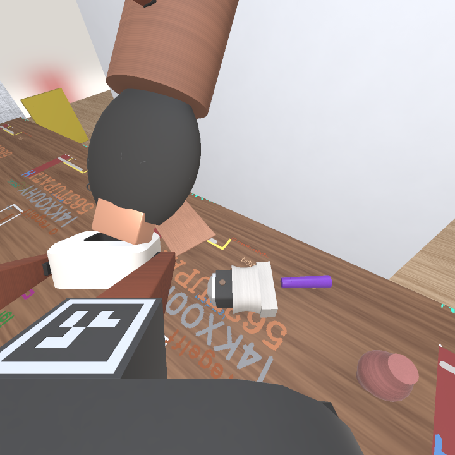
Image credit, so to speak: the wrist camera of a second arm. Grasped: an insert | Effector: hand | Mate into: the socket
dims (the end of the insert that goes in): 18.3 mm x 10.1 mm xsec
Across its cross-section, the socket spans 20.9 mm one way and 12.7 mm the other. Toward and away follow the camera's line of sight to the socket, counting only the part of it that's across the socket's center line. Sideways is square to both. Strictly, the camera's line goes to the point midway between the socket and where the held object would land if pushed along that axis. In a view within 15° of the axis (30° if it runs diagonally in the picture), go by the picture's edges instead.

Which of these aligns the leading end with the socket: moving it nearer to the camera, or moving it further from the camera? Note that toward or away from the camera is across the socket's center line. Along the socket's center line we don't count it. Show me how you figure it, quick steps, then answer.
Leading end at [122, 236], socket at [116, 236]
Gap along the axis ≈ 3.2 mm
Pushed straight in, it lands at [123, 244]
Its miss has a component of 9.2 px nearer to the camera
Scale that way ≈ 0.67 px/mm
Offset = 9.2 / 0.67 = 13.7 mm
Answer: Further
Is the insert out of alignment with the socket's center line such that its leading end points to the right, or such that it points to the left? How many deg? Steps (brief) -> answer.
Leading end at [122, 236]
50 mm back along its center line: [157, 97]
If it were straight, that would be at [102, 79]
The difference has a component of 54.4 px to the right
At about 3.36 px/mm, that's 54.4 / 3.36 = 16.2 mm
Its tail end leans asin(16.2 / 50) = 19° that way, so its leading end points to the left
Answer: 19° left
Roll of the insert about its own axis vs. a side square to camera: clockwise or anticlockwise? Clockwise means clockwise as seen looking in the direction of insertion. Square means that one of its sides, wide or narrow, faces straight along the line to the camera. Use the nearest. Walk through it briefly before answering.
Across its leading end, its midline runs from [102, 228] to [142, 243]
Square to the camera, that would run from [95, 230] to [146, 241]
So it's rolled about 34° clockwise
Answer: Clockwise
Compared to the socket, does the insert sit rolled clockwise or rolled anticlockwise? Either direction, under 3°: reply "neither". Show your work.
Across its leading end, its midline runs from [102, 228] to [142, 243]
Matched to the socket, that would run from [98, 229] to [145, 242]
So it's rolled about 13° clockwise
Answer: Clockwise
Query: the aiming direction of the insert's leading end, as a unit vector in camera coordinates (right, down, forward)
[-0.29, 0.95, 0.10]
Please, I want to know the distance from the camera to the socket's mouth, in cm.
10.0 cm
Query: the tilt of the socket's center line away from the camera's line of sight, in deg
76
